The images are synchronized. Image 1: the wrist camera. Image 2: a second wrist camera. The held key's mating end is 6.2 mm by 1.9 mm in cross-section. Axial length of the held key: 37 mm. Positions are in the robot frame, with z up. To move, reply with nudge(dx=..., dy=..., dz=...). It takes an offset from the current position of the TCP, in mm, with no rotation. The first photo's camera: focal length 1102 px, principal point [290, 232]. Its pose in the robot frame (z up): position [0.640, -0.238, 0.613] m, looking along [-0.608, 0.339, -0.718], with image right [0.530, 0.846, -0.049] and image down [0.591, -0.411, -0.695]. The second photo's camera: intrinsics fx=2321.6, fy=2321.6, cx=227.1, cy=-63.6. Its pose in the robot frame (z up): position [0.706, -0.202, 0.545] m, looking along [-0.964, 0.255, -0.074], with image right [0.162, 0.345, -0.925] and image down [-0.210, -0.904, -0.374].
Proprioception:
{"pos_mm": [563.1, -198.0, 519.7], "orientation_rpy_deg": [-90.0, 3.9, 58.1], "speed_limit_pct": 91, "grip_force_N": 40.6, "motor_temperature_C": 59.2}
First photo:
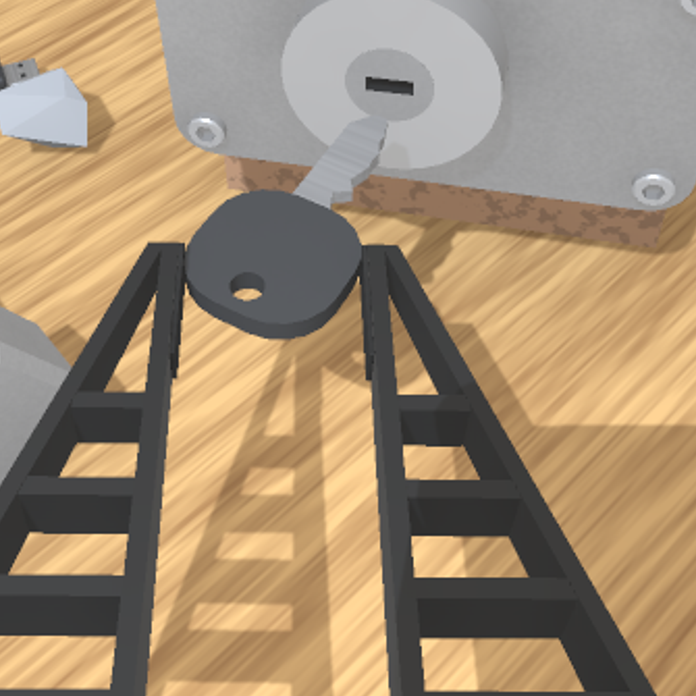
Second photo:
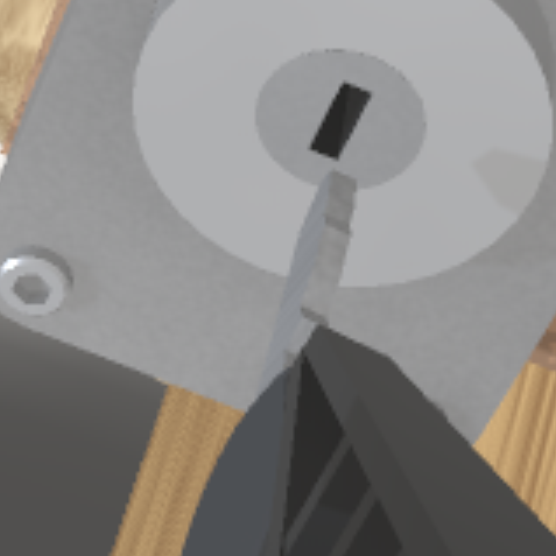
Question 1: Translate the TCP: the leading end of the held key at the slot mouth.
nudge(dx=-5.0, dy=5.0, dz=0.5)
